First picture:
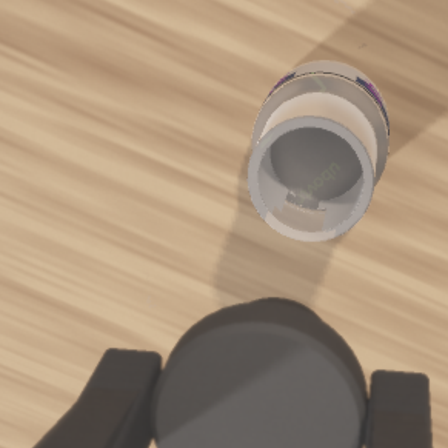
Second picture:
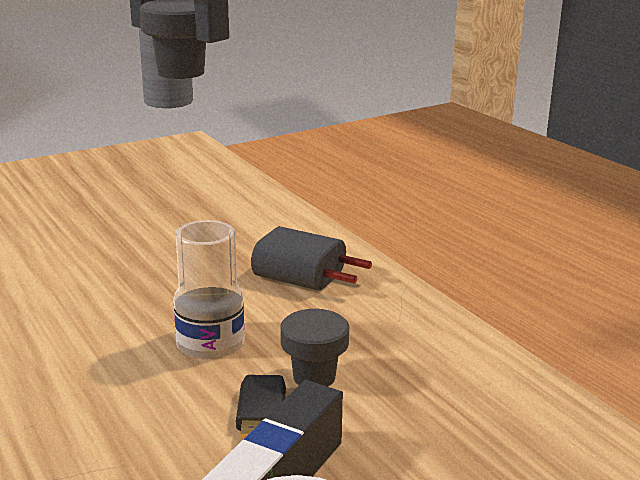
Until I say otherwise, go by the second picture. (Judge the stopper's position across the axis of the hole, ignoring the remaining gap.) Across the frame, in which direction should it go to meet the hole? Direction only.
right
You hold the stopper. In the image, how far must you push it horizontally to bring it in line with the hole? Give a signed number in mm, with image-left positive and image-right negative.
-7.1 mm
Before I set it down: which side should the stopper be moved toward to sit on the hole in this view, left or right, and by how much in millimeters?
Right, 7.1 millimeters
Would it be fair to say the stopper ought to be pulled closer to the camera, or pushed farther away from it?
pushed
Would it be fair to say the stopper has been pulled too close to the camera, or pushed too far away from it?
pulled
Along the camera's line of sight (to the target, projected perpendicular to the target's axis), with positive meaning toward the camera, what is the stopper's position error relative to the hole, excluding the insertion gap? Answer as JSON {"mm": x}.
{"mm": 6.3}
